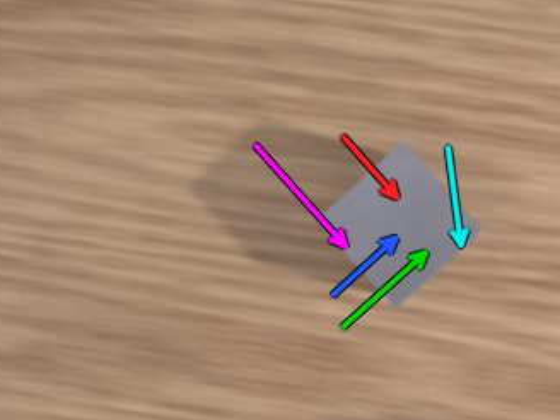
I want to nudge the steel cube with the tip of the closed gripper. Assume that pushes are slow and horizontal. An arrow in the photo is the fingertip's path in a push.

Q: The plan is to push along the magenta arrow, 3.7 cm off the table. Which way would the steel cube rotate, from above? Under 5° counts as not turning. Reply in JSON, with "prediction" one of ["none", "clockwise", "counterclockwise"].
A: {"prediction": "counterclockwise"}
